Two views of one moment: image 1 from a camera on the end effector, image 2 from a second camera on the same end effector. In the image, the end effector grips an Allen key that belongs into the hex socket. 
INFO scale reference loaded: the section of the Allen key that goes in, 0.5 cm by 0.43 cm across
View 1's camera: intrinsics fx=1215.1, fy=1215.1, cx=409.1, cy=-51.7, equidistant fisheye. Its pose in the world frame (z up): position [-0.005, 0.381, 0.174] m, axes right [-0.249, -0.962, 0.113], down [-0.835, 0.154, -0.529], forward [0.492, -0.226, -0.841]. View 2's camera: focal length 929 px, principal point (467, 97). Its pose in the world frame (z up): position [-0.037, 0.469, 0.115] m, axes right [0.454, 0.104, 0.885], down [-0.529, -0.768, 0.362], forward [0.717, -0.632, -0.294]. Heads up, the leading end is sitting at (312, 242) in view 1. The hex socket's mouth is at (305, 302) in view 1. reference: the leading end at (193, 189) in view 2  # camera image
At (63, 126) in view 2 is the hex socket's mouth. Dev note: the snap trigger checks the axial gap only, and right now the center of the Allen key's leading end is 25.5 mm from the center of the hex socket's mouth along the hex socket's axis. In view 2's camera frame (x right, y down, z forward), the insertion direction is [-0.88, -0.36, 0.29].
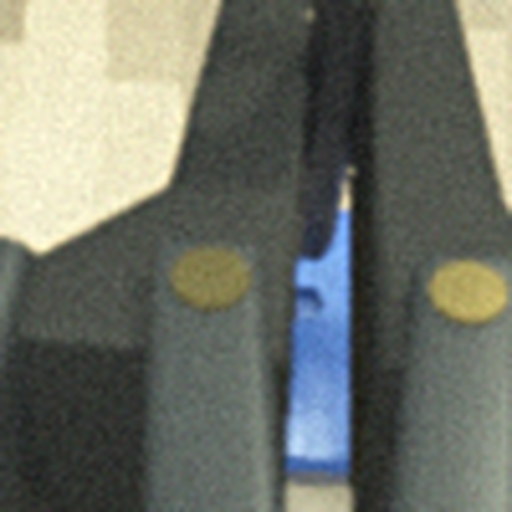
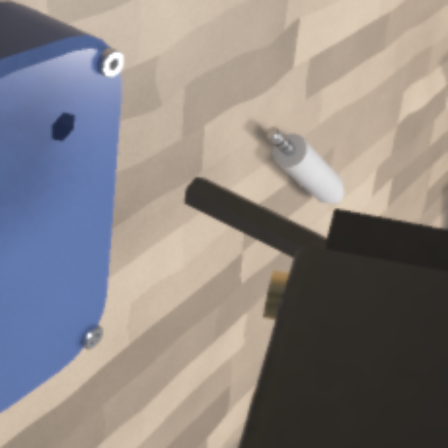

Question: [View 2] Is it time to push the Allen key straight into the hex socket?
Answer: Yes. It's lined up and straight, so push it straight in.
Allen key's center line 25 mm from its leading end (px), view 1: (324, 160)
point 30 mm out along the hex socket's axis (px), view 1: (314, 230)
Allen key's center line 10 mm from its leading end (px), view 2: (248, 217)
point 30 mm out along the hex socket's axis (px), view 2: (217, 202)
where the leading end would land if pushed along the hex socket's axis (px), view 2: (63, 126)
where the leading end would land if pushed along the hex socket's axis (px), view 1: (304, 302)
